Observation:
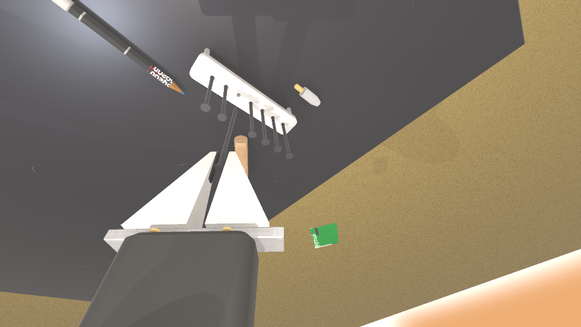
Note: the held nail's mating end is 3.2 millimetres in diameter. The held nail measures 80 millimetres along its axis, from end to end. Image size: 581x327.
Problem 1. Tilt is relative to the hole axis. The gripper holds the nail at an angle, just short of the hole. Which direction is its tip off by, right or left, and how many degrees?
Right, 7 degrees
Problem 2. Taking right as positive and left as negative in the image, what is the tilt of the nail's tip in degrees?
7°
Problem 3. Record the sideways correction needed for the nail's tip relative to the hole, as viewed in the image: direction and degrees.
Left, 7°
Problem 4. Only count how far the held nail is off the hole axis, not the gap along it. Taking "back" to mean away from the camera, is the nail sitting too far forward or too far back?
too far back
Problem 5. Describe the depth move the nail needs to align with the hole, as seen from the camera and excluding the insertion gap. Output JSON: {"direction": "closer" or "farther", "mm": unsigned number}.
{"direction": "closer", "mm": 3.2}
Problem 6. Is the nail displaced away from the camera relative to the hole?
Yes
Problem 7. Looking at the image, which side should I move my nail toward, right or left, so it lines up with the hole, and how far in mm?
Right, 1.9 mm
